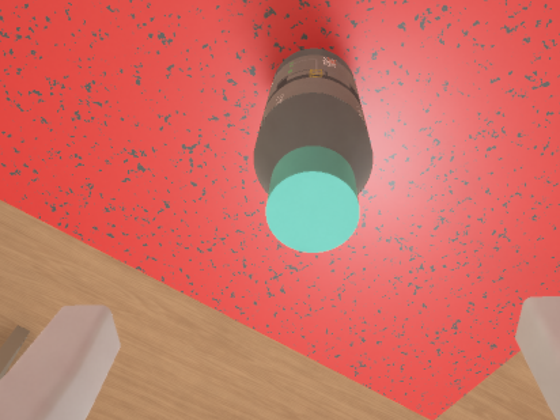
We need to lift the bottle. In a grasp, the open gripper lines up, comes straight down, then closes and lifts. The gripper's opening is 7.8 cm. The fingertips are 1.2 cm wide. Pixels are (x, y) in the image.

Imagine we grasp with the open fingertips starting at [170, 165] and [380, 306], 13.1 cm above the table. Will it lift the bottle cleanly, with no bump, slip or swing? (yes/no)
no
